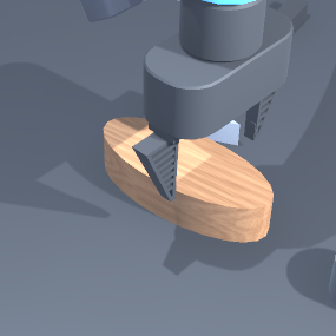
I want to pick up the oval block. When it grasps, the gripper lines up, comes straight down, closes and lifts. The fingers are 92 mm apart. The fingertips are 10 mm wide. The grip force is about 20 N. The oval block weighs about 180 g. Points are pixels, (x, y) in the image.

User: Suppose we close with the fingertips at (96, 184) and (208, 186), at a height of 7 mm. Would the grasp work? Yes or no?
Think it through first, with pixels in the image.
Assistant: Way in: a finger hits the oval block at (211, 155).
Answer: No
